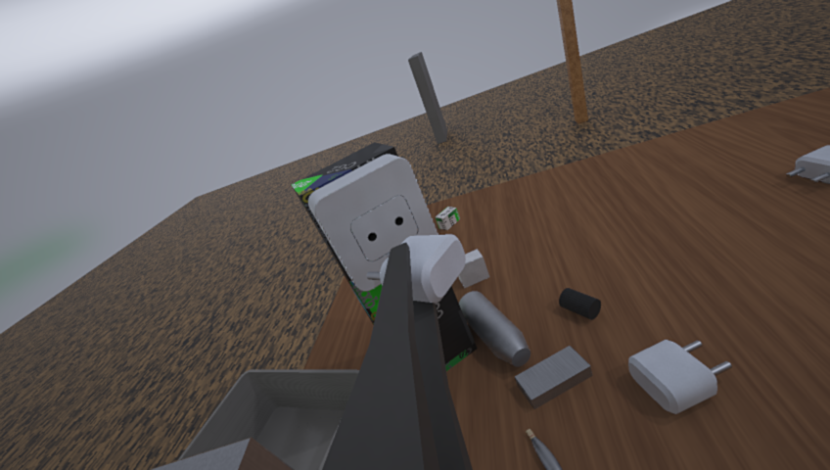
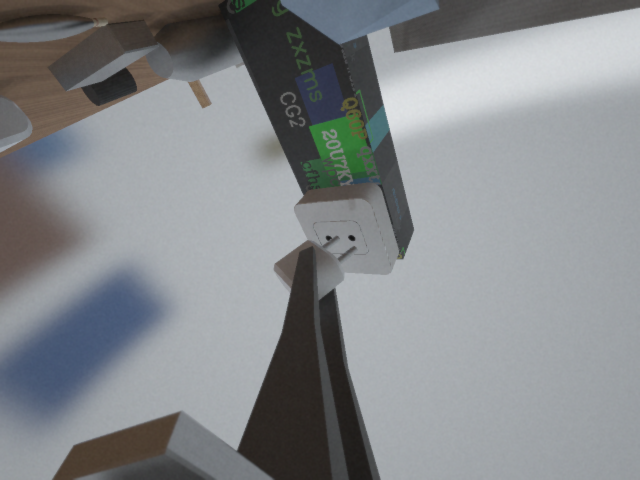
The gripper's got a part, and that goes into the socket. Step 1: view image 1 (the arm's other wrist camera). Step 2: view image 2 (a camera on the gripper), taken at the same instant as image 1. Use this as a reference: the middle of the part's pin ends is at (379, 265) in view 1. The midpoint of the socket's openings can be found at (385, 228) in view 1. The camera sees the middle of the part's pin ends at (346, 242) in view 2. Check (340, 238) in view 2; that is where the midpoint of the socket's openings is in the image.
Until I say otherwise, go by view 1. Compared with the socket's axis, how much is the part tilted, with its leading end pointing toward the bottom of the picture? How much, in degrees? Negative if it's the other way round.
13

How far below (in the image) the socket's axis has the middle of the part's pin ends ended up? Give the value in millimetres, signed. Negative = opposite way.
15

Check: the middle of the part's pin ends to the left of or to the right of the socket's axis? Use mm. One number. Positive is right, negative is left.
-11

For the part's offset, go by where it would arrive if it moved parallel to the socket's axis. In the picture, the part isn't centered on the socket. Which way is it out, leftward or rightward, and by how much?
Leftward, 11 mm

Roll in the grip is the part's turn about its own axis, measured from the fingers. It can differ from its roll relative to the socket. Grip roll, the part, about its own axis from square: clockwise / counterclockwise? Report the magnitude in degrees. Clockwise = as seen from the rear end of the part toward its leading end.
clockwise, 8°

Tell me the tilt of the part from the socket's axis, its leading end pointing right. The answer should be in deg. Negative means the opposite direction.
-27

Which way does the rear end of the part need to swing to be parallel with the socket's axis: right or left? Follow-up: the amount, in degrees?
left, 27°
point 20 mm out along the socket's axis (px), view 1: (398, 239)
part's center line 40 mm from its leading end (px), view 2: (296, 280)
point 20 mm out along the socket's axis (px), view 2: (328, 256)
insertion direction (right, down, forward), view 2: [0.43, -0.63, 0.65]
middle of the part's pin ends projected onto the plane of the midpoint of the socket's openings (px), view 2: (356, 227)
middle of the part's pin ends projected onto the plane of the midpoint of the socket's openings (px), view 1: (369, 254)

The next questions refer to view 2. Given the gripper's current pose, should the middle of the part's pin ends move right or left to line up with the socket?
left

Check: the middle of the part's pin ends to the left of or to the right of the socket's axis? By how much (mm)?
right, 5 mm
